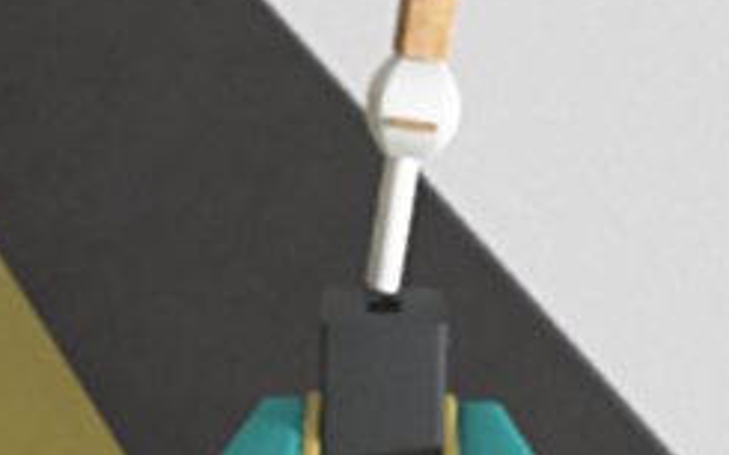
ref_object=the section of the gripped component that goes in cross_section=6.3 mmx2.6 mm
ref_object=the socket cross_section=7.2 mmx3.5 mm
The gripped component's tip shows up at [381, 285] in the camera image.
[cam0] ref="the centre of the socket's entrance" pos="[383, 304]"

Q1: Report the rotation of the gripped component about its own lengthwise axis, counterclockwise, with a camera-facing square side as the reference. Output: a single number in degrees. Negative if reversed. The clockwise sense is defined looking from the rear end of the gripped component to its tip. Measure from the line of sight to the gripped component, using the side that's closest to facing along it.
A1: 5

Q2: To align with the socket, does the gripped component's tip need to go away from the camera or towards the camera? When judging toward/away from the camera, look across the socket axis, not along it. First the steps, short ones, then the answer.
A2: Tip at [381, 285], socket at [383, 304]
Gap along the axis ≈ 0.4 mm
Pushed straight in, it lands at [381, 288]
Its miss has a component of 16.0 px away from the camera
Scale that way ≈ 2.23 px/mm
Offset = 16.0 / 2.23 = 7.2 mm
Final answer: Towards

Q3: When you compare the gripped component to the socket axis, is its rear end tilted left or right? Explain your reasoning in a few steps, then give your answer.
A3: Tip at [381, 285]
20 mm back along its center line: [414, 78]
If it were straight, that would be at [386, 76]
The difference has a component of 29.0 px right
At about 10.63 px/mm, that's 29.0 / 10.63 = 2.7 mm
Its rear end leans asin(2.7 / 20) = 8° that way, so its tip points left
Final answer: Right

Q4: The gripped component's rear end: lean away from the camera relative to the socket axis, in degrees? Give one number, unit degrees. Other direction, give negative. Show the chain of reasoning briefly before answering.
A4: If it were straight, the gripped component would be seen about 78° from end-on
It's seen about 81° from end-on
Its rear end leans 81 - 78 = 3° away from the camera, so its tip points towards the camera
Final answer: 3
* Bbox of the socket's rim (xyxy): [364, 296, 402, 313]
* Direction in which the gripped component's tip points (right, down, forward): [-0.16, 0.97, 0.19]
